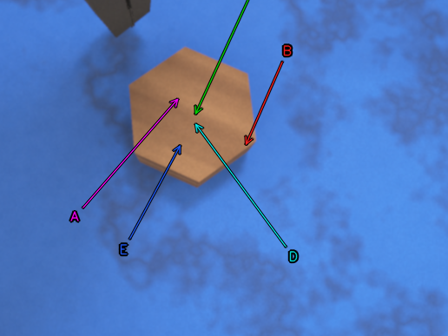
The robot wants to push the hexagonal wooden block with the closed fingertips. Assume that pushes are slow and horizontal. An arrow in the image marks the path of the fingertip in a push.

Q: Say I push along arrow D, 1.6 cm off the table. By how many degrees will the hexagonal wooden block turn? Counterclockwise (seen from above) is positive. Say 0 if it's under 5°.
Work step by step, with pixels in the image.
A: The push goes from [285, 246] to [195, 124].
In the image, it goes mostly up.
The center of mass is at [191, 119].
The push's line passes through the center of mass.
Pushing up, through the center of mass, slides it with almost no turn.
Answer: 0
